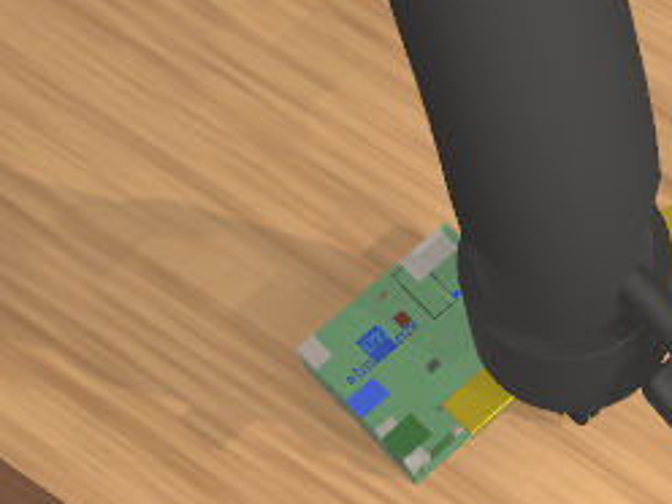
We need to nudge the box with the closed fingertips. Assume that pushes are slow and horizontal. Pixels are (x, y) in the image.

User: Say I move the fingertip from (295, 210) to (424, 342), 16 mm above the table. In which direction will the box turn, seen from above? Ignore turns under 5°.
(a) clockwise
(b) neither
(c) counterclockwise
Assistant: b
